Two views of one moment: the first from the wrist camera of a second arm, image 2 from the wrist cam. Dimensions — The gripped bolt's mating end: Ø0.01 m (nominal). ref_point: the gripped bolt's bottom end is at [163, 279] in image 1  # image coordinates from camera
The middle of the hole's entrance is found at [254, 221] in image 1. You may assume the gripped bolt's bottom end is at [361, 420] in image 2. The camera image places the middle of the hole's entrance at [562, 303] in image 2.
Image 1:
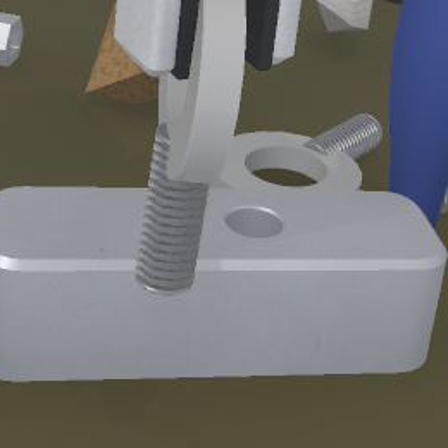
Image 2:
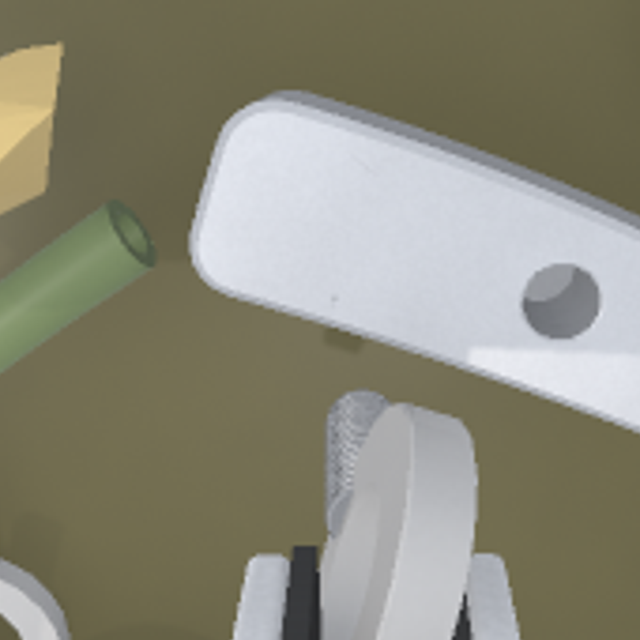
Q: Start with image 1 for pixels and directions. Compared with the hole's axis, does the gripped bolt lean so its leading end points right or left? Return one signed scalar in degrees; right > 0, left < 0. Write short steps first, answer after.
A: Leading end at [163, 279]
30 mm back along its center line: [189, 113]
If it were straight, that would be at [181, 113]
The difference has a component of 8.3 px right
At about 6.46 px/mm, that's 8.3 / 6.46 = 1.3 mm
Its back end leans asin(1.3 / 30) = 2° that way, so its leading end points left
Answer: -2
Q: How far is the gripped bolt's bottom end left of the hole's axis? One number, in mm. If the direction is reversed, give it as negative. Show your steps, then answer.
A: Leading end at [163, 279], hole at [254, 221]
Gap along the axis ≈ 3.6 mm
Pushed straight in, it lands at [161, 298]
Its miss has a component of 82.5 px left
Scale that way ≈ 5.67 px/mm
Offset = 82.5 / 5.67 = 14.6 mm
Answer: 14.6
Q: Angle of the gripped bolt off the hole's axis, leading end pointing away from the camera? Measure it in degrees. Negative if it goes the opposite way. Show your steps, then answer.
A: Leading end at [163, 279]
30 mm back along its center line: [189, 113]
If it were straight, that would be at [181, 113]
The difference has a component of 1.7 px farther from the camera
At about 2.77 px/mm, that's 1.7 / 2.77 = 0.6 mm
Its back end leans asin(0.6 / 30) = 1° that way, so its leading end points closer to the camera
Answer: -1
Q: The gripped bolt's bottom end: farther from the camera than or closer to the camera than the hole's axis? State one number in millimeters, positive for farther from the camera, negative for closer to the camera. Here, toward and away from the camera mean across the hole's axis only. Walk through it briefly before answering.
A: Image 1: leading end at [163, 279], hole at [254, 221]
Image 2: leading end at [361, 420], hole at [562, 303]
Let g be the gap along the axis, d the offset away from image 1's camera, and s the offset to the right in image 1
s ≈ -14.6 mm
In image 1 it looks -11.3 mm out along the axis: 0.87 g + 0.5 d + 0.02 s = -11.3
In image 2 it looks -31.7 mm across the axis (right is positive): 0.93 d + 0.38 s = -31.7
Solving: g = 3.5 mm, d = -28.1 mm
Answer: -28.1
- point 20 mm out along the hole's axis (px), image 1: [267, 125]
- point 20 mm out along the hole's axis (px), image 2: [595, 355]
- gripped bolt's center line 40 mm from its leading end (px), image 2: [375, 594]
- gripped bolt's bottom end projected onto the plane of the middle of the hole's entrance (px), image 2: [362, 410]
